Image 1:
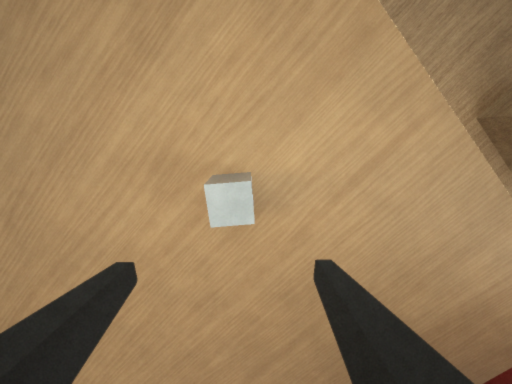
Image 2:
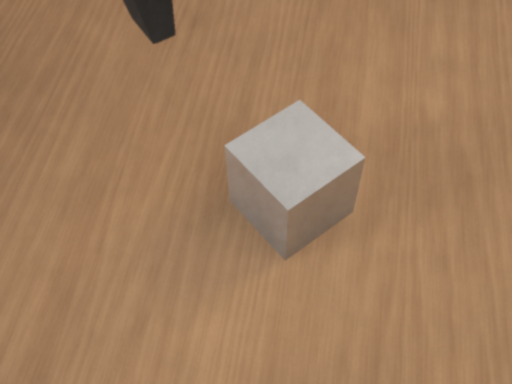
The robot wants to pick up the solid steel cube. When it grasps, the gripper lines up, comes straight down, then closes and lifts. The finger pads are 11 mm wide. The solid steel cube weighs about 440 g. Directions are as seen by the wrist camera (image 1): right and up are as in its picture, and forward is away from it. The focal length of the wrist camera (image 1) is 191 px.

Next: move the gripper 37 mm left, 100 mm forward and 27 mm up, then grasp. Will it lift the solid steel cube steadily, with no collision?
No.
